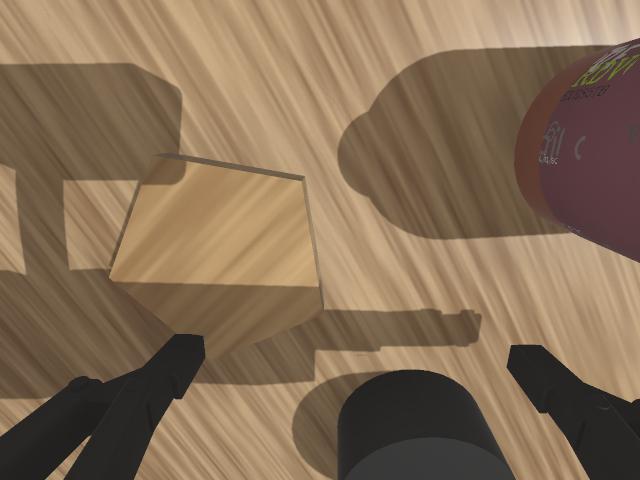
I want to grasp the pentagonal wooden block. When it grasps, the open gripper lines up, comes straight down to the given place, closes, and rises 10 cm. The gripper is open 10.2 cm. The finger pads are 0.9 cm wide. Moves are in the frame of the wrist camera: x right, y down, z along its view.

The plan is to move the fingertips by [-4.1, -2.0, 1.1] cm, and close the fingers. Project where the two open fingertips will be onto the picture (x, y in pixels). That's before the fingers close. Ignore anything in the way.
[103, 283] and [377, 290]

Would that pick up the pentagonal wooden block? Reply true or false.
true
